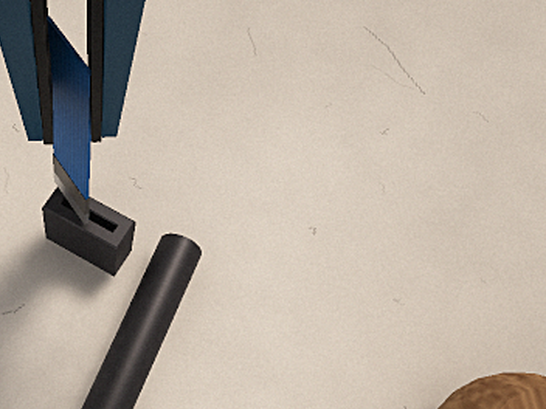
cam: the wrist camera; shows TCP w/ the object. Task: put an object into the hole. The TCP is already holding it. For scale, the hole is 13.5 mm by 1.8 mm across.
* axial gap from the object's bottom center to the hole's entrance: 1 mm
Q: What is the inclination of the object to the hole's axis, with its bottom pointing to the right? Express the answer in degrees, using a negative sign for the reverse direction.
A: -1
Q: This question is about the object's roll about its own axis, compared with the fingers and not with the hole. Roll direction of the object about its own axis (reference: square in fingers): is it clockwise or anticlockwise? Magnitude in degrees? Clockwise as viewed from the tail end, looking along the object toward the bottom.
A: anticlockwise, 30 degrees
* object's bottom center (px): (71, 201)
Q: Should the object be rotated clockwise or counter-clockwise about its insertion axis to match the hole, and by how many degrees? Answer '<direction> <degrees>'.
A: counter-clockwise 26
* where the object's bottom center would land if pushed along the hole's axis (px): (71, 203)
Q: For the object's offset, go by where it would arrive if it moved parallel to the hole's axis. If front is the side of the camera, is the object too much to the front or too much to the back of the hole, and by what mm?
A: Too much to the back, 3 mm.
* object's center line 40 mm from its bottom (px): (69, 65)
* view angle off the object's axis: 31 degrees
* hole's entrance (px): (88, 213)
